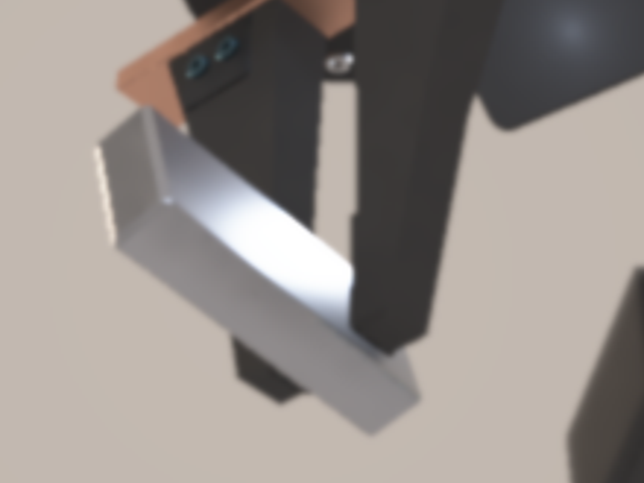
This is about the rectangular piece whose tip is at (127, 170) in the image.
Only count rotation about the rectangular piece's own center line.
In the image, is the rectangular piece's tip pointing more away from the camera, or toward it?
toward
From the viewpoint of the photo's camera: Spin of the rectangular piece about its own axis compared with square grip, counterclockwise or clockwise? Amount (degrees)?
counterclockwise, 17°
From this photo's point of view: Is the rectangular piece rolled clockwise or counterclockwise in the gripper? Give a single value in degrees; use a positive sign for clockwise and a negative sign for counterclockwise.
-17
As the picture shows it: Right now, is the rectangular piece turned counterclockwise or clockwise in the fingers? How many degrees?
counterclockwise, 17°
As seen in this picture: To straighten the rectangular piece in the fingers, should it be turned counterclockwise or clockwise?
clockwise
